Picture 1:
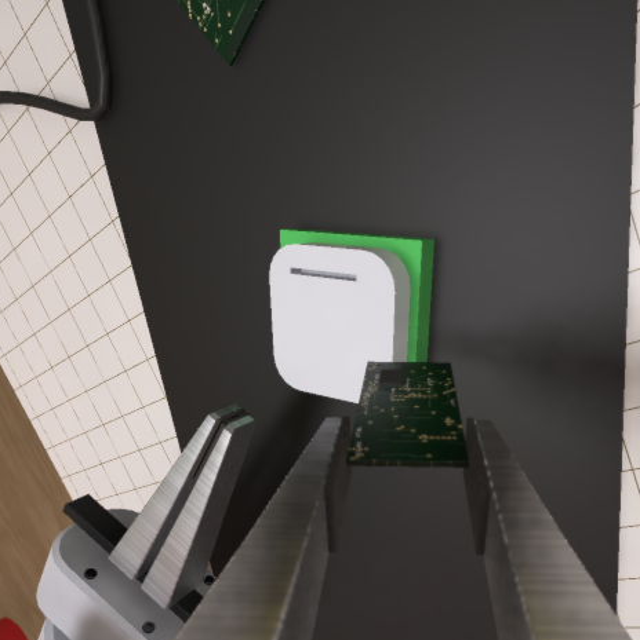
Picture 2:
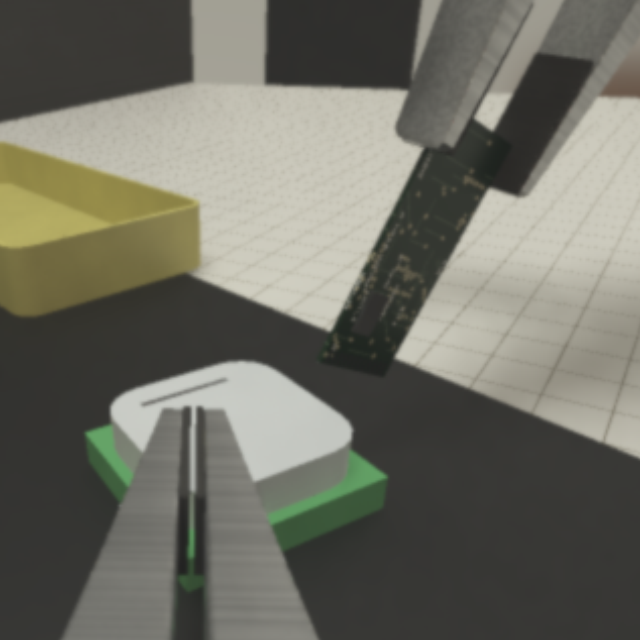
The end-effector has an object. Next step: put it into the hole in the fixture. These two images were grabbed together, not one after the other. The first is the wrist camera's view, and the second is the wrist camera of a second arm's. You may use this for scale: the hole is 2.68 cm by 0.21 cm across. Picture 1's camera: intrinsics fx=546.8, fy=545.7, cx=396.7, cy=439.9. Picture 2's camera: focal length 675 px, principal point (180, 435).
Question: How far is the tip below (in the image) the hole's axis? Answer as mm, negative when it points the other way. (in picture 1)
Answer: 35.9
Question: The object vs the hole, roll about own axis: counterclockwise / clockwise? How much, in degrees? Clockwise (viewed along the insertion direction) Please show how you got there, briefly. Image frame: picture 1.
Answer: Across its tip, its midline runs from (367, 363) to (450, 364)
Matched to the hole, that would run from (367, 363) to (450, 365)
So it's rolled about 1° counterclockwise
=> 1 degree counterclockwise
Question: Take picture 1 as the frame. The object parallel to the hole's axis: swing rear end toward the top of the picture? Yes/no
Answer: Yes
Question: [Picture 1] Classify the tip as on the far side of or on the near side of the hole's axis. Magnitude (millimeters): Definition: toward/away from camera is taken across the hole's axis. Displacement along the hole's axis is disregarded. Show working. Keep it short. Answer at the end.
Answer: Picture 1: tip at (408, 364), hole at (322, 274)
Picture 2: tip at (351, 369), hole at (185, 391)
Let g be the gap along the axis, d the offset away from picture 1's camera, and s the offset downward in picture 1
s ≈ 35.9 mm
In picture 1 it looks -21.2 mm out along the axis: 0.58 g + 0.81 d - 0.13 s = -21.2
In picture 2 it looks 4.0 mm out along the axis: 0.87 g - 0.38 d - 0.32 s = 4.0
Solving: g = 6.8 mm, d = -25.3 mm
=> 25.3 mm to the near side
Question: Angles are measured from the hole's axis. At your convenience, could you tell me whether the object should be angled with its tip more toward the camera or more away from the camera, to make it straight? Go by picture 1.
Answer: Toward
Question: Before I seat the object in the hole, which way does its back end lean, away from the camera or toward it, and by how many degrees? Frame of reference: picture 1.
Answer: Toward the camera, by 23 degrees.
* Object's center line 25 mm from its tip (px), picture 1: (408, 394)
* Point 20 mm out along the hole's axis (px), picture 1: (285, 280)
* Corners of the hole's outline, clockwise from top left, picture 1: (290, 267), (356, 274), (356, 281), (290, 273)
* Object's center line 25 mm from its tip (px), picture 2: (398, 280)
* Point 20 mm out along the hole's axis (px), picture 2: (182, 324)
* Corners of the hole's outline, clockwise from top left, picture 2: (139, 403), (225, 377), (229, 380), (143, 407)
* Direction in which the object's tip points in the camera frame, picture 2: [-0.38, 0.85, 0.37]
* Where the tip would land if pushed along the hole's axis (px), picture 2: (348, 391)
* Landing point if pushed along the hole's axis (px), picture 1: (418, 359)
